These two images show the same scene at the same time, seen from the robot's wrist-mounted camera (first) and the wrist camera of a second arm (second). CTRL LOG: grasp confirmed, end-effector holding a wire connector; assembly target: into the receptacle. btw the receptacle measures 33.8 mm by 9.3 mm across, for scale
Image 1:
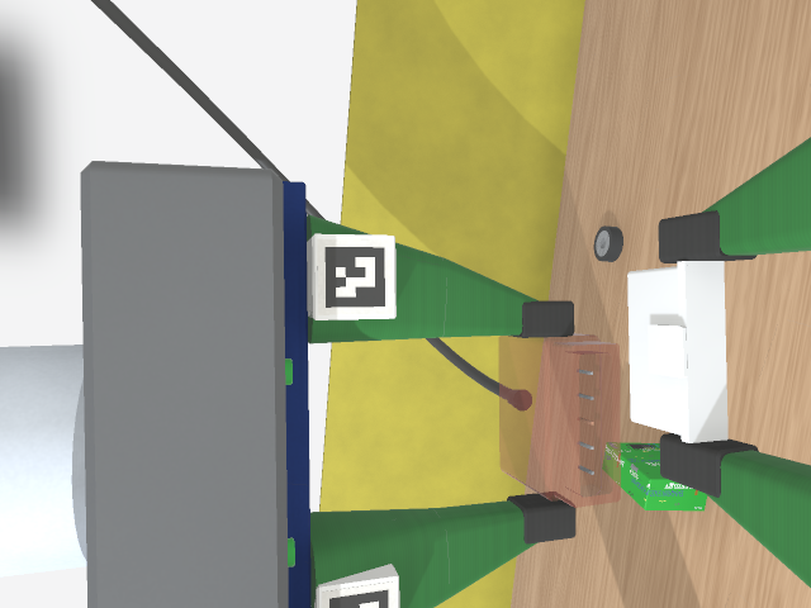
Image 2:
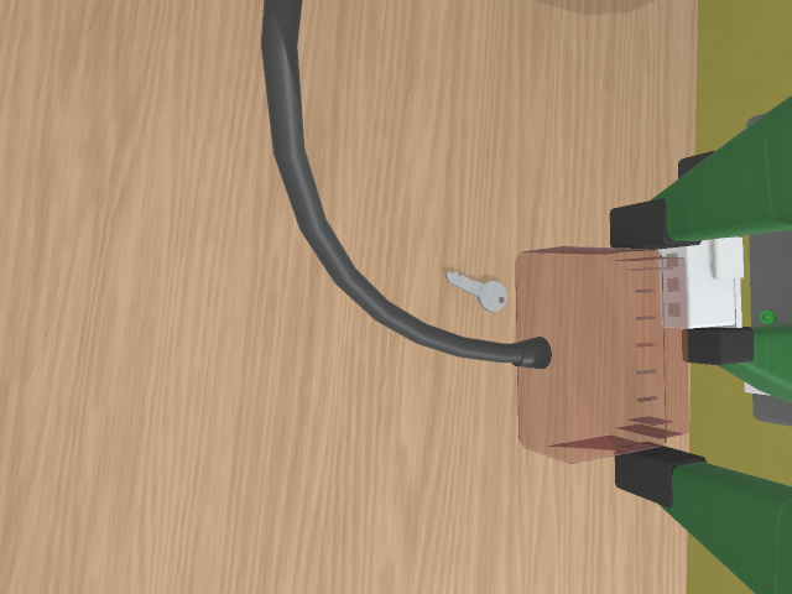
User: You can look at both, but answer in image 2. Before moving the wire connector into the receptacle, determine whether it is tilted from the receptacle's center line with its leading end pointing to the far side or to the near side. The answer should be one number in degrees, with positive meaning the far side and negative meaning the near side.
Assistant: 3
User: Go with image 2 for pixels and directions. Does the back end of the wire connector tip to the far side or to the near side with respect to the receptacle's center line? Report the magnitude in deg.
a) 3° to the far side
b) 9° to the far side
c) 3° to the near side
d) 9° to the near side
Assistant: c
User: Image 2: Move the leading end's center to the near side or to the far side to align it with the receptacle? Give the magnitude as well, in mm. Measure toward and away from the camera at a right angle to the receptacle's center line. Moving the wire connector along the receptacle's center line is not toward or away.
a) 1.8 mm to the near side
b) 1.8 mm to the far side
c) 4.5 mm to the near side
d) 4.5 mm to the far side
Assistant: c
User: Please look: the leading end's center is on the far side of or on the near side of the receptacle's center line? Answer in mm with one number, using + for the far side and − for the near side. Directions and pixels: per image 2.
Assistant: 4.5
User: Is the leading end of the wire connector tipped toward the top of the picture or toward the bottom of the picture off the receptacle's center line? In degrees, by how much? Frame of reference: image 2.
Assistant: Down, 1°
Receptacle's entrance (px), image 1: [596, 424]
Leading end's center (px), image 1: [644, 345]
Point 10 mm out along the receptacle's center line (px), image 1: [624, 434]
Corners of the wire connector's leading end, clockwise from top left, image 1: [626, 271], [659, 271], [662, 419], [629, 421]
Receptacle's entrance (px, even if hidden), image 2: [659, 343]
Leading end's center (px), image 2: [672, 260]
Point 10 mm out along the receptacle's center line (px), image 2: [689, 341]
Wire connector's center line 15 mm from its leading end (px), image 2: [714, 259]
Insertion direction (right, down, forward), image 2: [-0.90, 0.01, -0.44]
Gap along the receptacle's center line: 10.9 mm
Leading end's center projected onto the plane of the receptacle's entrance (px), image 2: [640, 259]
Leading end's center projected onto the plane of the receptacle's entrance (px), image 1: [612, 342]
